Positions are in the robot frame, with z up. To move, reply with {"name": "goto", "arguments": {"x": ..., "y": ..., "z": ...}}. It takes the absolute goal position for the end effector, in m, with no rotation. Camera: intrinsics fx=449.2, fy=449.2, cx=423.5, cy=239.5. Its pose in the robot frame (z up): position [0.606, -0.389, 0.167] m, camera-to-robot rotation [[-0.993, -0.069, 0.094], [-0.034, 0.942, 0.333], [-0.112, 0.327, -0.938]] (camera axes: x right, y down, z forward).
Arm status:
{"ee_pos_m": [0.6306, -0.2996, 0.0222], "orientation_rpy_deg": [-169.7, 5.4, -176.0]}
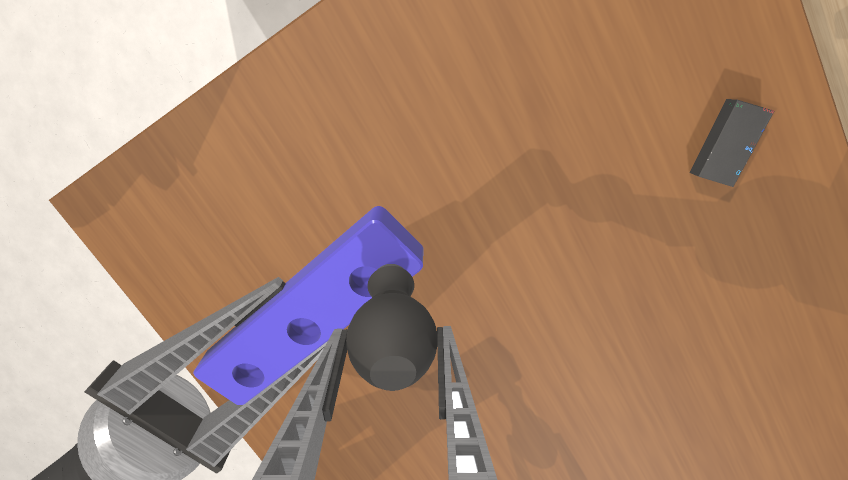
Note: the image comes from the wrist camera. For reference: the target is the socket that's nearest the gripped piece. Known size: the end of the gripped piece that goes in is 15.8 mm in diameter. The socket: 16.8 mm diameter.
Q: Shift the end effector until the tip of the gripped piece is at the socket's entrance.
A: {"name": "goto", "arguments": {"x": 0.6420, "y": -0.2961, "z": 0.0209}}
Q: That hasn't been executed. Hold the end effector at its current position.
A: {"name": "goto", "arguments": {"x": 0.6306, "y": -0.2996, "z": 0.0222}}
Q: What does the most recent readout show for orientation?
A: [-169.7, 5.4, -176.0]
